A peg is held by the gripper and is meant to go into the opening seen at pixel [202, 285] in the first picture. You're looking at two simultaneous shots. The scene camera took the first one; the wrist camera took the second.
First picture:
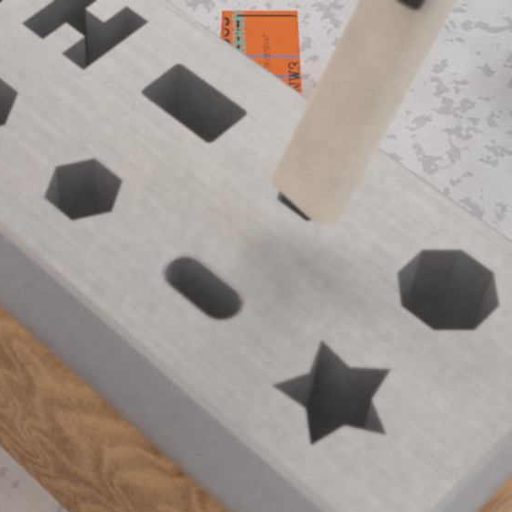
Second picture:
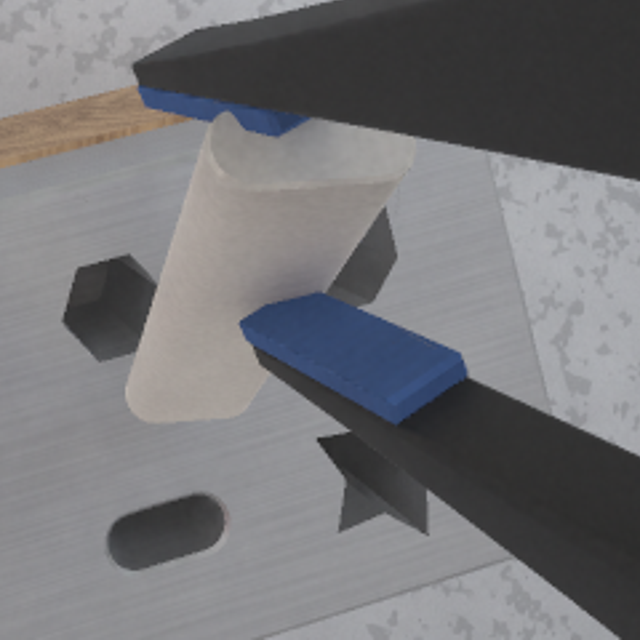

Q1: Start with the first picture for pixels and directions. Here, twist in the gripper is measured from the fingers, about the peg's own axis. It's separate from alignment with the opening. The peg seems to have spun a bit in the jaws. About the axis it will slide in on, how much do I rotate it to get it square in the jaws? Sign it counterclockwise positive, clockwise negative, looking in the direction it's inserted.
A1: 26°
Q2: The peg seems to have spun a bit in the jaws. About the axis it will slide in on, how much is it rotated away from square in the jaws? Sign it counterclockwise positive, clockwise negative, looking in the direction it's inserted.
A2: -26°
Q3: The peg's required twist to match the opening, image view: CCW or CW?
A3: CCW
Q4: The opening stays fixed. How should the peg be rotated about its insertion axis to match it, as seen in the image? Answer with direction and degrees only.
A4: counterclockwise 11 degrees
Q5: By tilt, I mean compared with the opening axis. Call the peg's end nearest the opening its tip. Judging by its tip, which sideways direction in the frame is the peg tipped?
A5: Left
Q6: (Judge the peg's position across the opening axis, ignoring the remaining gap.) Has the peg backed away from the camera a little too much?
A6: Yes
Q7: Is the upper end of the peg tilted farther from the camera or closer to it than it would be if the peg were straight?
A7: farther
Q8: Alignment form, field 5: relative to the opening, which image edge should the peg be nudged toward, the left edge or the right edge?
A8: Left edge
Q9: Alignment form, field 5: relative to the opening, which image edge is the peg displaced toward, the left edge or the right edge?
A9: Right edge
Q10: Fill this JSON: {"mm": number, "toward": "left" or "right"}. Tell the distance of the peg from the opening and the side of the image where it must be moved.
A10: {"mm": 17.1, "toward": "left"}
